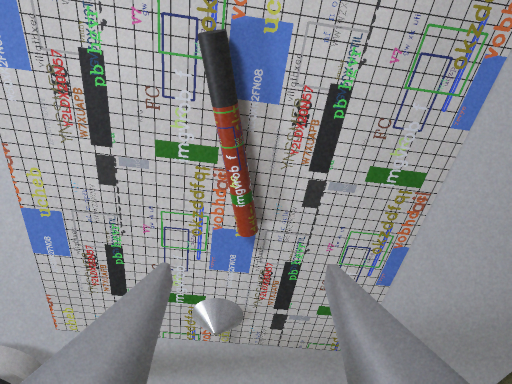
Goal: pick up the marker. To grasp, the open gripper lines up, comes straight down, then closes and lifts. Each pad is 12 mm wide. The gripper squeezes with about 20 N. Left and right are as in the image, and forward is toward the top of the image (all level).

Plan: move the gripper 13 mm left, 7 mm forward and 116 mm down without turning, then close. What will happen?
It's held firmly, and lifts cleanly.

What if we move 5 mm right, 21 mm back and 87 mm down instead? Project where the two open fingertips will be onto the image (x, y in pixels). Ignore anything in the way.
[213, 194] and [303, 195]

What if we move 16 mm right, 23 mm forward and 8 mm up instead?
[209, 237] and [390, 239]
